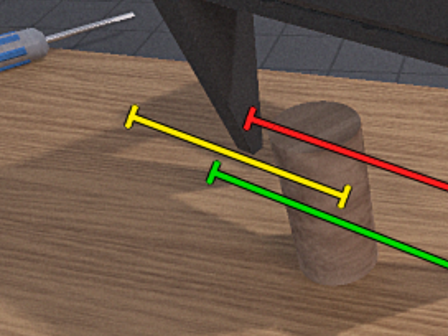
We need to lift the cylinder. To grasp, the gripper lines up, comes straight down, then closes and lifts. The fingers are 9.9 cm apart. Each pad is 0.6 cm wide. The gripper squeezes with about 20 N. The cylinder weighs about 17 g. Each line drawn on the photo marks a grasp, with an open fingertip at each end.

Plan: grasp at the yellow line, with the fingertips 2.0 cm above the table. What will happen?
A finger hits the cylinder on the way in.
